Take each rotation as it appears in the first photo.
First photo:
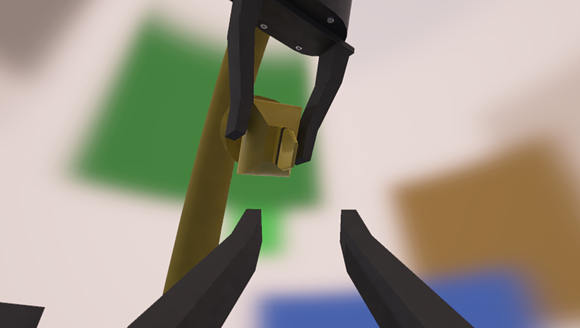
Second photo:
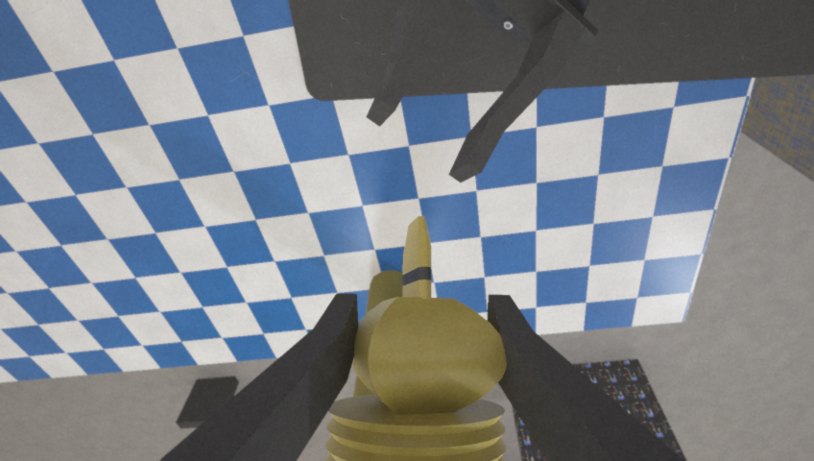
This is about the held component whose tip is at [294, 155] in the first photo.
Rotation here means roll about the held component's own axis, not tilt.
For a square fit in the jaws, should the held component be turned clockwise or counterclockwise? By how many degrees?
Clockwise, 15 deg
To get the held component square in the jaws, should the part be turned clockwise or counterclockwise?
Clockwise
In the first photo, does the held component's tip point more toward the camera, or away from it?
Toward
